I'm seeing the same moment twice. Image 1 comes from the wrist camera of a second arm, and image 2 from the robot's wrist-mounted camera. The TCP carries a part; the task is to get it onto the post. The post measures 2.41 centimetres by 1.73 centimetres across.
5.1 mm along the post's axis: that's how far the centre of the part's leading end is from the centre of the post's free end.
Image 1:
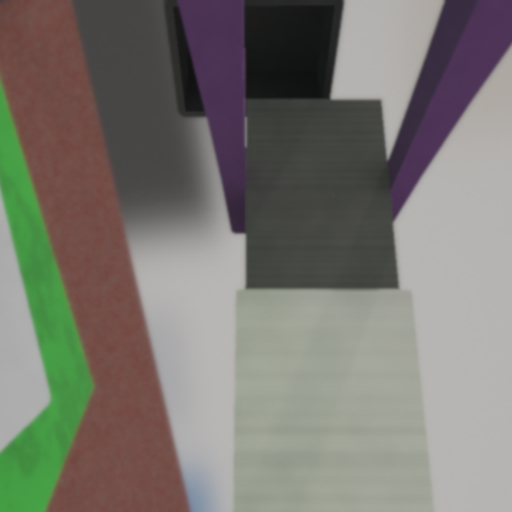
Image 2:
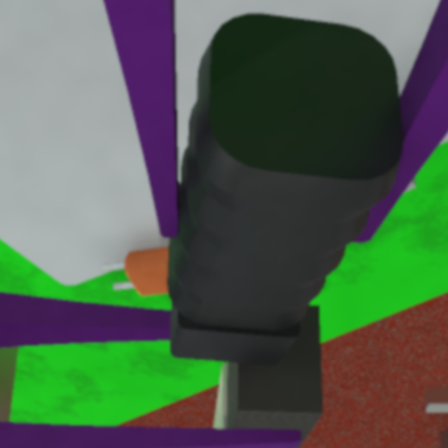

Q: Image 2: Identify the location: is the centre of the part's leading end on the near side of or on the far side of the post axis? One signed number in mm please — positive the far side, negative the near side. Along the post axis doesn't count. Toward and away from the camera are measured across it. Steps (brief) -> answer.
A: Image 2: leading end at [225, 296], post at [279, 356]
Image 1: leading end at [253, 63], post at [309, 135]
Let g be the gap along the axis, d the offset away from image 2's camera, and s the offset to the right in image 2
s ≈ -13.6 mm
In image 2 it looks 7.9 mm out along the axis: 0.4 g + 0.91 d + 0.12 s = 7.9
In image 1 it looks 12.5 mm out along the axis: 0.73 g - 0.05 d - 0.68 s = 12.5
Solving: g = 5.0 mm, d = 8.3 mm
Answer: +8.3

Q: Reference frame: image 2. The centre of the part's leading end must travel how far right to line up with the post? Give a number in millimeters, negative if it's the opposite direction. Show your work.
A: Leading end at [225, 296], post at [279, 356]
Gap along the axis ≈ 5.1 mm
Pushed straight on, it lands at [224, 307]
Its miss has a component of 64.7 px left
Scale that way ≈ 4.76 px/mm
Offset = 64.7 / 4.76 = 13.6 mm
Answer: +13.6

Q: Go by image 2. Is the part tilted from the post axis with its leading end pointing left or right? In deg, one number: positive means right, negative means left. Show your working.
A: Leading end at [225, 296]
50 mm back along its center line: [295, 120]
If it were straight, that would be at [247, 120]
The difference has a component of 46.5 px right
At about 7.57 px/mm, that's 46.5 / 7.57 = 6.1 mm
Its tail end leans asin(6.1 / 50) = 7° that way, so its leading end points left
Answer: -7

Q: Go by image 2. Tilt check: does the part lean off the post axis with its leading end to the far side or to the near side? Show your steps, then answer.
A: If it were straight, the part would be seen about 28° from end-on
It's seen about 30° from end-on
Its tail end leans 30 - 28 = 2° to the far side, so its leading end points to the near side
Answer: near side
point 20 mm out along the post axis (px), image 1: [306, 57]
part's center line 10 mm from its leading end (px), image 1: [253, 28]
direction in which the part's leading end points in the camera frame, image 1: [0.00, 0.90, -0.44]
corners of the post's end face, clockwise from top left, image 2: [238, 302], [319, 305], [323, 413], [237, 410]
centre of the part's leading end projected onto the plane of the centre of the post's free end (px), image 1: [253, 85]

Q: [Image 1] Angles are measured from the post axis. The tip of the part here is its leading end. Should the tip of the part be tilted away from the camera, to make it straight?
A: Yes

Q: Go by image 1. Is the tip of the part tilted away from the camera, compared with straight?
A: No
